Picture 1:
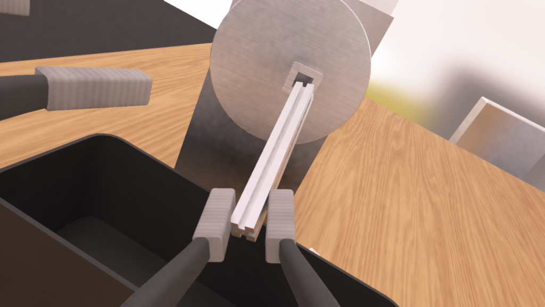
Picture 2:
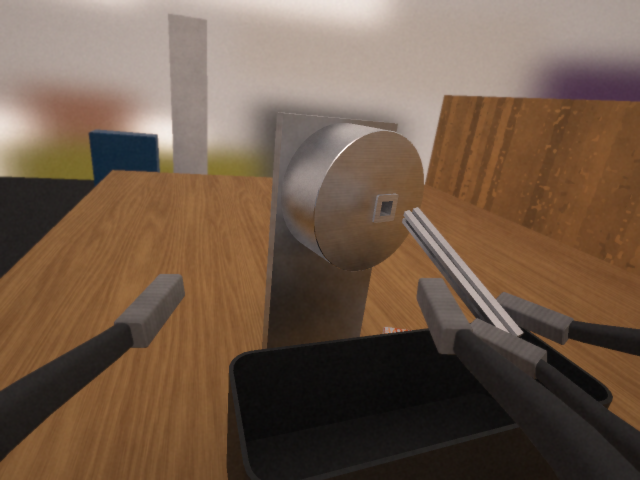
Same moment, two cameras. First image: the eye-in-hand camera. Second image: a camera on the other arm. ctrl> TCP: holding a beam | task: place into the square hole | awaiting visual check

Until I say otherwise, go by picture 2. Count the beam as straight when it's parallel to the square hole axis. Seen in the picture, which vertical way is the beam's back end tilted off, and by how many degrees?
Down, 24°
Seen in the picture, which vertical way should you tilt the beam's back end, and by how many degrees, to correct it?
Up, 24°
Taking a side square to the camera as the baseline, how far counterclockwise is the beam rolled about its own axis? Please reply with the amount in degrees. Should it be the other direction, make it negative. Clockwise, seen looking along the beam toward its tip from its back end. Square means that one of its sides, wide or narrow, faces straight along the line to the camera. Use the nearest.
-33
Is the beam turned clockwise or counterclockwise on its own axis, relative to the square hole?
counterclockwise
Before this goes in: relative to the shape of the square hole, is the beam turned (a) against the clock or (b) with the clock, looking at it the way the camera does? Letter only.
a
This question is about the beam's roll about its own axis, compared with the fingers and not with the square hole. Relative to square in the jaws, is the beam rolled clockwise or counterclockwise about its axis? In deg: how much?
counterclockwise, 1°
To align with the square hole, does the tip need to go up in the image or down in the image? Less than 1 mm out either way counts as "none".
down
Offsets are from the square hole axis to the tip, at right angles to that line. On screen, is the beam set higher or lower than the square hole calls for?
higher
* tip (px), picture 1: [304, 90]
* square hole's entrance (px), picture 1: [302, 82]
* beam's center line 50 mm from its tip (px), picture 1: [277, 153]
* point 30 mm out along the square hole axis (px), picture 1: [302, 98]
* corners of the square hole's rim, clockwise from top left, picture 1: [298, 71], [313, 78], [306, 93], [291, 86]
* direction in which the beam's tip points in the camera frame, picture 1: [0.32, -0.70, 0.64]
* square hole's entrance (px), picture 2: [386, 208]
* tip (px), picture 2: [409, 214]
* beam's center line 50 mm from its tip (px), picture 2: [457, 273]
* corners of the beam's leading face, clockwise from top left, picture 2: [404, 211], [418, 207], [415, 217], [402, 222]
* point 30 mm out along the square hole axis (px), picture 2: [419, 222]
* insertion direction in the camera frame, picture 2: [-0.56, -0.35, 0.75]
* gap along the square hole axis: 20.6 mm
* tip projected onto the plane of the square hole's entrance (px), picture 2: [387, 205]
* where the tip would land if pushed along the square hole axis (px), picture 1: [304, 80]
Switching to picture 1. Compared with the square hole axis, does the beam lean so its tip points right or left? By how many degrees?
right, 15°
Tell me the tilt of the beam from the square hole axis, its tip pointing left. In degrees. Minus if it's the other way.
-15
